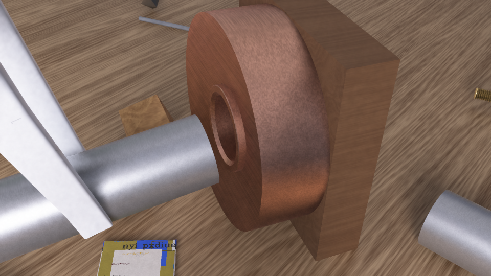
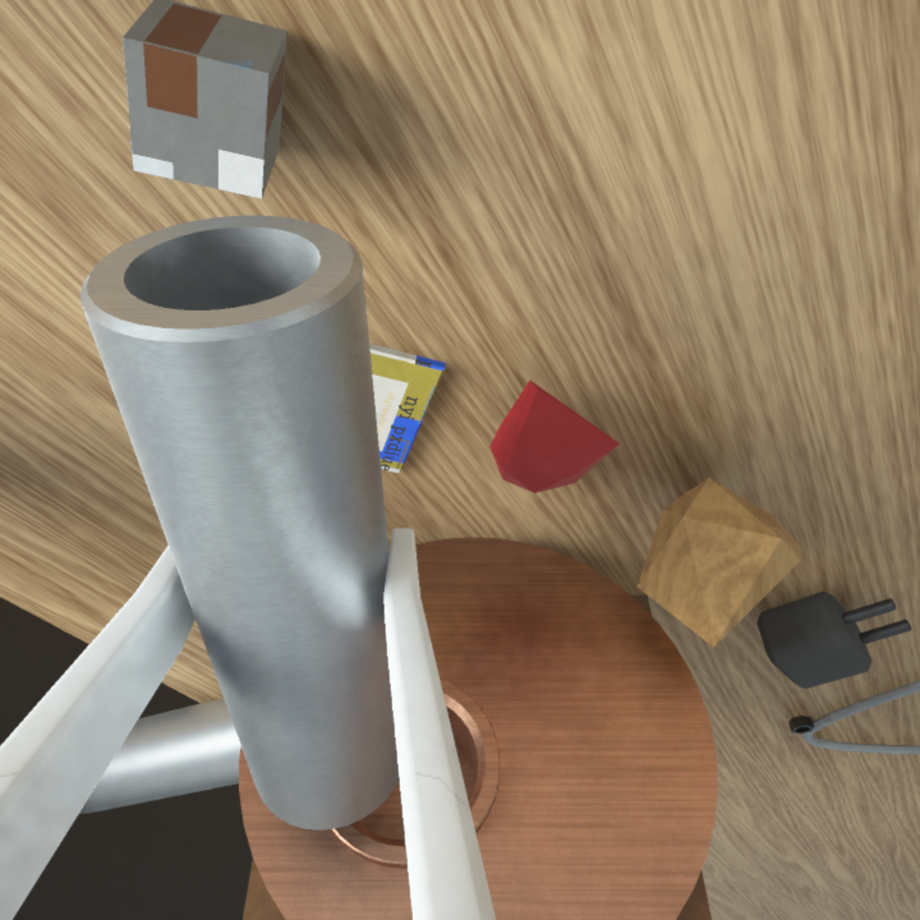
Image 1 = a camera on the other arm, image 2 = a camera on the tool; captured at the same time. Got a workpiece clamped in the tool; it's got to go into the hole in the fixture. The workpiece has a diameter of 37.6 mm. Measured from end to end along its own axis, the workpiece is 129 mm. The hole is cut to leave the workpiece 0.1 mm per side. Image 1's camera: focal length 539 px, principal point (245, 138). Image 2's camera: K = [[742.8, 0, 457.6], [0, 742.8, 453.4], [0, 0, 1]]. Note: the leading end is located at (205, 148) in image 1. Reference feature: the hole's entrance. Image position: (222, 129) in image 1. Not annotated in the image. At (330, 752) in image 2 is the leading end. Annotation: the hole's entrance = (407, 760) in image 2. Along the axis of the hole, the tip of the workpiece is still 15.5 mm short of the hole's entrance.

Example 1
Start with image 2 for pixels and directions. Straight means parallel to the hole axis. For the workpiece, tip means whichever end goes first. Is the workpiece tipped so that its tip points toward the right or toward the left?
Its tip points toward the left.
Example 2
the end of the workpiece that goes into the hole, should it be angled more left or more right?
right
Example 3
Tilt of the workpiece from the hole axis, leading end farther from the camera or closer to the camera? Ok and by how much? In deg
8 degrees closer
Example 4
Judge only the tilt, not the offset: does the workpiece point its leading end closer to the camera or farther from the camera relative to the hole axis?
Closer
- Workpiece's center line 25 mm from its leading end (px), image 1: (159, 165)
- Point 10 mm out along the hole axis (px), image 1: (205, 132)
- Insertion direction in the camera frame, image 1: [0.93, -0.21, 0.31]
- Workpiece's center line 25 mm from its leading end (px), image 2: (318, 694)
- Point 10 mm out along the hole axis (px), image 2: (405, 746)
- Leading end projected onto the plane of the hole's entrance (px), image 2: (338, 774)
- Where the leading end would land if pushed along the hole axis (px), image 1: (234, 142)
